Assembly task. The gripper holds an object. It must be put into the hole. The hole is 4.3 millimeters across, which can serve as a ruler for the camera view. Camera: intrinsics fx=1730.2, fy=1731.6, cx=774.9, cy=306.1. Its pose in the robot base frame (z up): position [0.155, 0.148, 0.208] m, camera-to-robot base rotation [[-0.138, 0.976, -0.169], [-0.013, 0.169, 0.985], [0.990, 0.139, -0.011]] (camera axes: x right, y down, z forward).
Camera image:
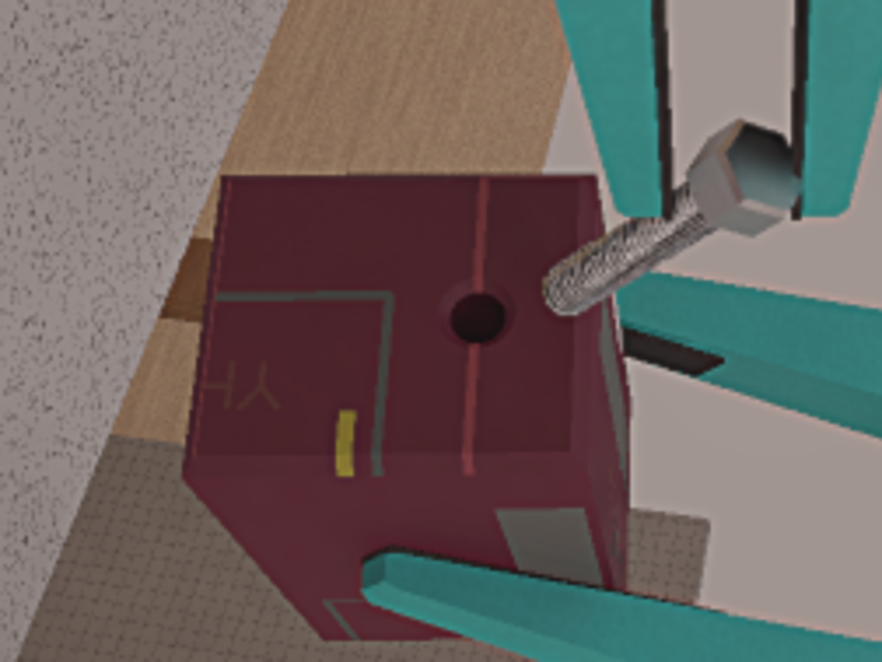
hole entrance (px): (476, 313)
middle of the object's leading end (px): (563, 291)
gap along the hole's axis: 2.9 mm
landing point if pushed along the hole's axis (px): (566, 308)
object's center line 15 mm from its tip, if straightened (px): (542, 195)
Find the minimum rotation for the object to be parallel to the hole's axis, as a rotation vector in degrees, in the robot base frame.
[34, -9, 2]
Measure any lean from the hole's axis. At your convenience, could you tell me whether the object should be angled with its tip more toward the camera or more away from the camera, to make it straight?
Toward
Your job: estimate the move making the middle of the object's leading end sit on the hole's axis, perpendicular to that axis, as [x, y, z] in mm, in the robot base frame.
[1.4, -0.2, -6.8]
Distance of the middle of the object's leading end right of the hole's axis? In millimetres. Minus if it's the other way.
6.7
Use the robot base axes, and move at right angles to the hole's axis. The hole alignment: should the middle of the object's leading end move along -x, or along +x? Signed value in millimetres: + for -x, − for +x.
-1.4
